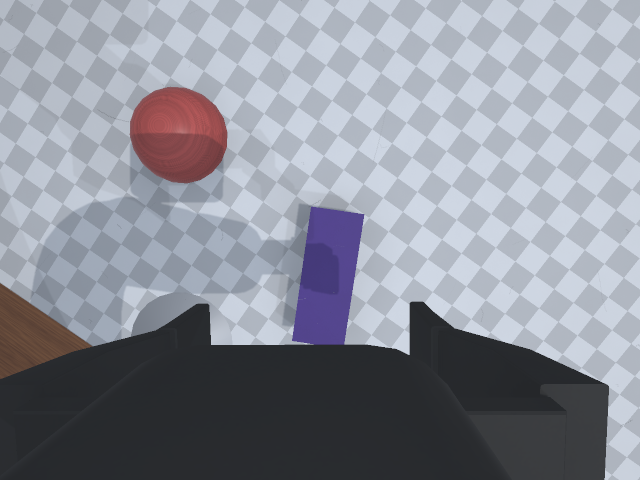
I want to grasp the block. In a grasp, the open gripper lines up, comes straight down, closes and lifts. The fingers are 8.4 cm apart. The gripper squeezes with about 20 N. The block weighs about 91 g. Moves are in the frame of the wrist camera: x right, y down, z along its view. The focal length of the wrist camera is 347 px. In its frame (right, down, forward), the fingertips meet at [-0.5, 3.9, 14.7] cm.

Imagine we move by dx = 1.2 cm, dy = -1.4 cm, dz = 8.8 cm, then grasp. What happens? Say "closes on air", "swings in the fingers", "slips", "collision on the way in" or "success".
closes on air

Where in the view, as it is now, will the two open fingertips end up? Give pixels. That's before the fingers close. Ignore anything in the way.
[269, 277] and [393, 275]

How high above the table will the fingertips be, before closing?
3.3 cm
